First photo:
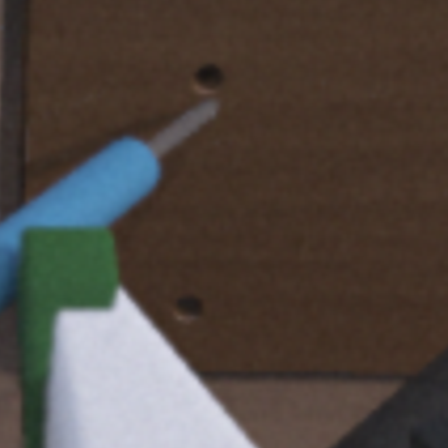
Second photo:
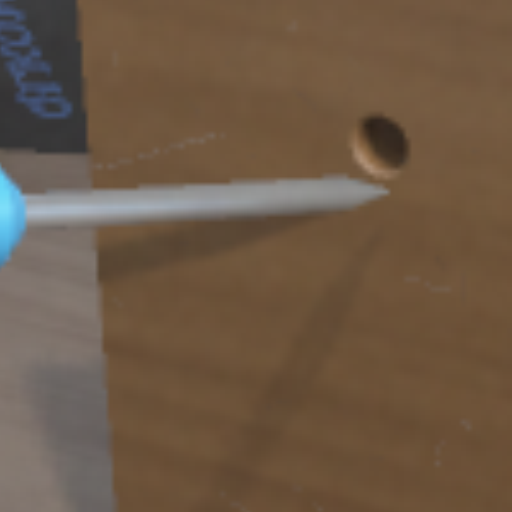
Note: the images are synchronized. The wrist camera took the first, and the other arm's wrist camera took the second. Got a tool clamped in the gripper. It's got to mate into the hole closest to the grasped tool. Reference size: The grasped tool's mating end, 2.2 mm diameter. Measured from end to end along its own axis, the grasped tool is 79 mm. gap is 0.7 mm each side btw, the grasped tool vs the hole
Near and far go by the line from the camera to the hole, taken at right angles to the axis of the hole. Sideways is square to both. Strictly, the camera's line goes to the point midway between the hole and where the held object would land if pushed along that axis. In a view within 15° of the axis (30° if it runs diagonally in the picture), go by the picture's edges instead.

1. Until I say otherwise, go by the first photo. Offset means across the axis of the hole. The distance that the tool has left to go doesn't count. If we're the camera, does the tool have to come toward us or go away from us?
toward us
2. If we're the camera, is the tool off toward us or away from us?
away from us
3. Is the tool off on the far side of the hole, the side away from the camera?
Yes
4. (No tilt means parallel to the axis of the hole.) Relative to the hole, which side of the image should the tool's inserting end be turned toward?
Left
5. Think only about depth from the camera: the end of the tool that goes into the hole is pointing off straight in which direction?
Away from the camera
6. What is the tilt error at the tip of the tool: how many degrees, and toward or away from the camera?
22° away from the camera
